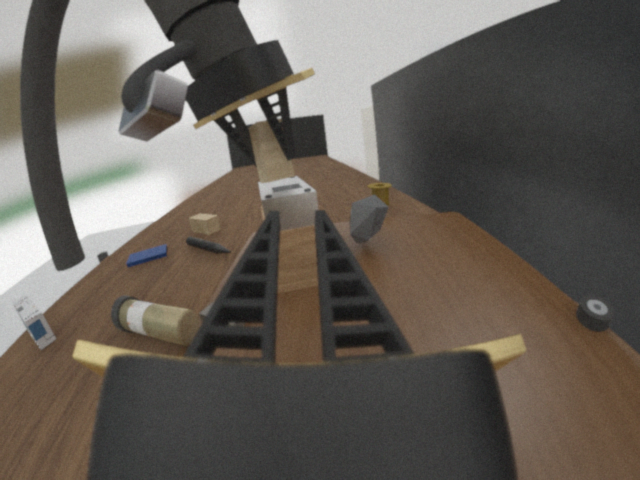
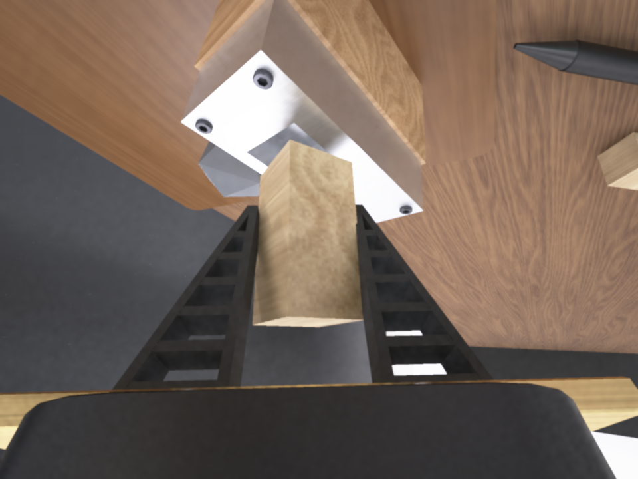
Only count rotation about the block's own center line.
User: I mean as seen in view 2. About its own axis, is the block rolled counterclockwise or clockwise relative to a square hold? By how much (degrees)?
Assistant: Clockwise, 30°

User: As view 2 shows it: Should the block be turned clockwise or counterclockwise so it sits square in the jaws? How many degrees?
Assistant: Counterclockwise, 30°
